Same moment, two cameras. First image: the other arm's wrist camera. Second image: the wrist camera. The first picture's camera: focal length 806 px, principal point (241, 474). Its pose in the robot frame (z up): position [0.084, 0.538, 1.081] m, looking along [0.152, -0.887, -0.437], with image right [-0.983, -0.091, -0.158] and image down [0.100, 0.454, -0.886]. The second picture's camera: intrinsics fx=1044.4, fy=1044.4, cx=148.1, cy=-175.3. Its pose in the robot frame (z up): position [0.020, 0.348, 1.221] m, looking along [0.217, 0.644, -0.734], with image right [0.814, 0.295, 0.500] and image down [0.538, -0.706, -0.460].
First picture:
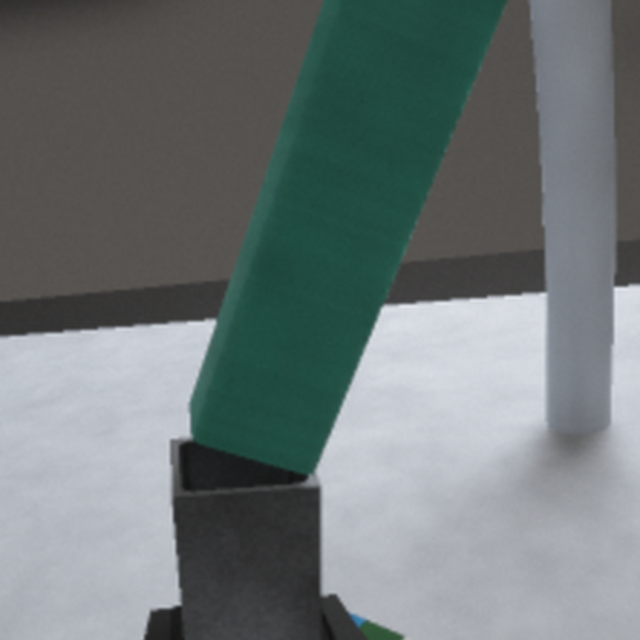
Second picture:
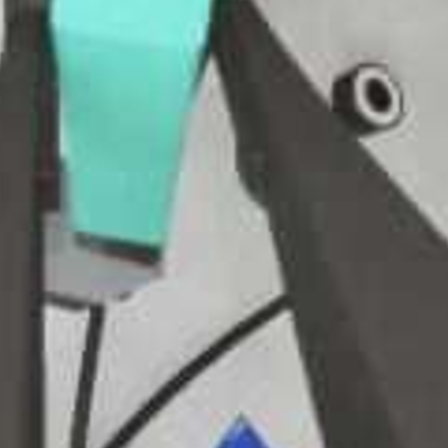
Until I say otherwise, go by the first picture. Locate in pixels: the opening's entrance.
(240, 460)
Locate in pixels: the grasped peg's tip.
(249, 436)
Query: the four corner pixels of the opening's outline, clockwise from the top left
(178, 441), (292, 433), (311, 482), (180, 492)
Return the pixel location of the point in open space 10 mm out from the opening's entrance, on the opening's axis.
(237, 400)
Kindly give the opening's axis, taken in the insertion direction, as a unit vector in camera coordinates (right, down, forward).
[0.04, 0.90, 0.43]
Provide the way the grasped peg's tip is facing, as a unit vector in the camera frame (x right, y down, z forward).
[-0.32, 0.88, 0.35]
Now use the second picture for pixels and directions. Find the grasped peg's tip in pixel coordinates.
(127, 190)
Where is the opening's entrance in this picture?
(122, 208)
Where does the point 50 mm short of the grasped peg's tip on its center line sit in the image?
(131, 100)
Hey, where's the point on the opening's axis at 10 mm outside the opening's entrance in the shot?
(141, 197)
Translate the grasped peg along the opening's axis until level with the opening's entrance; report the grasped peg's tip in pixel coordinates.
(118, 195)
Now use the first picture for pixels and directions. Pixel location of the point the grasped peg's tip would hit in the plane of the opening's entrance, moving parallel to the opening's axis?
(250, 466)
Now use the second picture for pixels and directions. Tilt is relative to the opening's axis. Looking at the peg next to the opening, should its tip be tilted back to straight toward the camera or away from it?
Its tip should be tilted back toward the camera.
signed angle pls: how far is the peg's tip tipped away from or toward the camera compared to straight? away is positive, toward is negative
+18°
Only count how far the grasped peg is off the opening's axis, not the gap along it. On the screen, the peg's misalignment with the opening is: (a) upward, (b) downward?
(a) upward
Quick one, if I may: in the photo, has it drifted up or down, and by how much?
Up, 2.5 mm
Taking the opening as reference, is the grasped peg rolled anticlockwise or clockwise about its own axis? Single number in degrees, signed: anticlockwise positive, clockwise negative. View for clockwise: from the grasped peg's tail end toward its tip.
-1
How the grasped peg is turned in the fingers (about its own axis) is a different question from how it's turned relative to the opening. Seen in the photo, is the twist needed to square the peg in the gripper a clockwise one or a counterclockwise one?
It's a counterclockwise twist.
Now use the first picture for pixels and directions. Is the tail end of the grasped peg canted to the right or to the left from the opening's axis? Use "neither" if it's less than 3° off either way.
Right
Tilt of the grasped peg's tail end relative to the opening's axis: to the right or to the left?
Right
